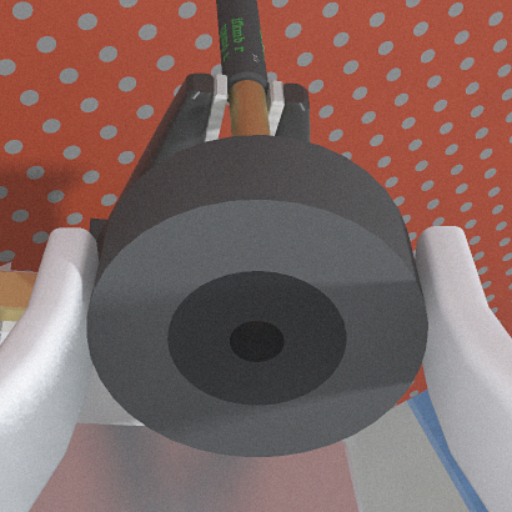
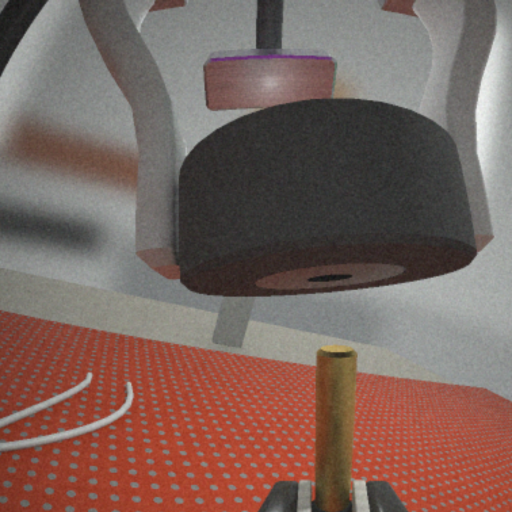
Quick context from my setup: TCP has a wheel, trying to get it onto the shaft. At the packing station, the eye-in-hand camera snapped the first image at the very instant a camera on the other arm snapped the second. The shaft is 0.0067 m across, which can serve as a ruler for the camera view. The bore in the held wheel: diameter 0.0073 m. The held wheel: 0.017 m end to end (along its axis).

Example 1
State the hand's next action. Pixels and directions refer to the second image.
Tilt the wheel's rear end 6° right and 10° towards the camera, pivoting on its leading end. Shift the wheel 1.3 mm right. Then slide it straight on.
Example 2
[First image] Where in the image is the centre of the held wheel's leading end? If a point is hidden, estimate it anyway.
x=256, y=266
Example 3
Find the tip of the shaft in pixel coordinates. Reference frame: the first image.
x=259, y=212
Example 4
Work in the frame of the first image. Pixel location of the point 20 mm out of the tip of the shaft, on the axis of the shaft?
x=270, y=312
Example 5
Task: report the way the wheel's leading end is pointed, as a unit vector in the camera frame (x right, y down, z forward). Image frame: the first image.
[0.01, -0.56, 0.83]
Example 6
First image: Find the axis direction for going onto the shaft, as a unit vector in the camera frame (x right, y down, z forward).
[-0.06, -0.70, 0.71]
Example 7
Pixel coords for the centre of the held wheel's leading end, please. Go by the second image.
x=329, y=278
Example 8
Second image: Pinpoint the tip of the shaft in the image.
x=336, y=348
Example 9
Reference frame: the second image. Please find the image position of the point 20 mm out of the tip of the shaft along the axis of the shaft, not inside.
x=338, y=222
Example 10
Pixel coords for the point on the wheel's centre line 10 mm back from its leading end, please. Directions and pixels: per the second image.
x=323, y=217
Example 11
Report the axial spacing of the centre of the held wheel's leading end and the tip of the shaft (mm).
11.2 mm
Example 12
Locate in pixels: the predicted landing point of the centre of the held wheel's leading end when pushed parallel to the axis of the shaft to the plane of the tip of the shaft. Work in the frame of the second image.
x=328, y=348
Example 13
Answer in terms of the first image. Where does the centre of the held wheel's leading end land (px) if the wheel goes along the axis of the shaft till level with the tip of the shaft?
x=251, y=212
